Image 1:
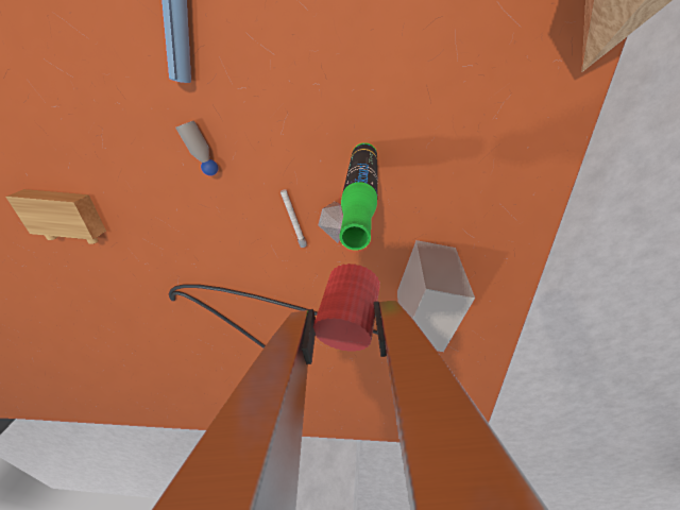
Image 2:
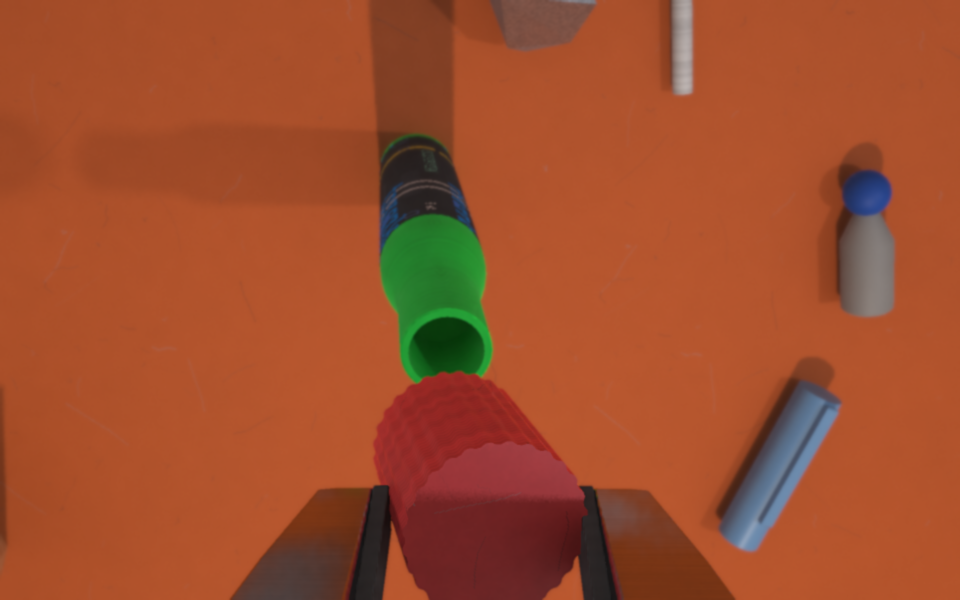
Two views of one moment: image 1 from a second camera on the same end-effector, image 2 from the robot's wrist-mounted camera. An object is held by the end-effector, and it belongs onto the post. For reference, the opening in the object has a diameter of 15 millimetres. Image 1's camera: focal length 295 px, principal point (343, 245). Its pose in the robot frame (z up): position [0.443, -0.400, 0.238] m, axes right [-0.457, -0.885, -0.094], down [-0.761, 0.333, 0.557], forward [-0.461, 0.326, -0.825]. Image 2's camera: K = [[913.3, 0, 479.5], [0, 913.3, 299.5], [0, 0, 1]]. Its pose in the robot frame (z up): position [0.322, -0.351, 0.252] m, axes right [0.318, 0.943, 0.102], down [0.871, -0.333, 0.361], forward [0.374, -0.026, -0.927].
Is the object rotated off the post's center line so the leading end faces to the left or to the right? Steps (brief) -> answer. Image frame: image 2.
Leading end at (450, 445)
20 mm back along its center line: (489, 518)
If it were straight, that would be at (464, 543)
The difference has a component of 29.3 px to the right
At about 9.65 px/mm, that's 29.3 / 9.65 = 3.0 mm
Its tail end leans asin(3.0 / 20) = 9° that way, so its leading end points to the left
=> Left
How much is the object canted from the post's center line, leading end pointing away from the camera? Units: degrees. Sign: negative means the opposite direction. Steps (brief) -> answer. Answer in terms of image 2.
If it were straight, the object would be seen about 31° from end-on
It's seen about 25° from end-on
Its tail end leans 31 - 25 = 6° nearer to the camera, so its leading end points further from the camera
=> +6
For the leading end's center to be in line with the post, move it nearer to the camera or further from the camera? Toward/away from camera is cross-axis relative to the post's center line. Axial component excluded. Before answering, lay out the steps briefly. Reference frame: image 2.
Image 2: leading end at (450, 445), post at (446, 352)
Image 1: leading end at (354, 281), post at (354, 237)
Let g be the gap along the axis, d the offset away from image 2's camera, and s the offset to the right in image 2
s ≈ -1.5 mm
In image 2 it looks 11.5 mm out along the axis: 0.42 g + 0.91 d + 0.01 s = 11.5
In image 1 it looks 16.5 mm out along the axis: 0.54 g - 0.79 d + 0.29 s = 16.5
Solving: g = 29.8 mm, d = -1.1 mm
=> Further
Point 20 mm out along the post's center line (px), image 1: (351, 264)
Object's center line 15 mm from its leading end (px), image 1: (346, 314)
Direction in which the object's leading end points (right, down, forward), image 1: [0.21, -0.67, 0.72]
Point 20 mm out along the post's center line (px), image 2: (456, 413)
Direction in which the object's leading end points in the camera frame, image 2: [-0.24, -0.23, 0.95]
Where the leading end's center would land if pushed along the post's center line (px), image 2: (436, 347)
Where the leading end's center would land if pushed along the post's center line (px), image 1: (358, 239)
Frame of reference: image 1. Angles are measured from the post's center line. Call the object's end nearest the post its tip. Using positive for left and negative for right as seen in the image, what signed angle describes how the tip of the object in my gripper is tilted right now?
-6°
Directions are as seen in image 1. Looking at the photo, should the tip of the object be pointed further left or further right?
It should be pointed further left.
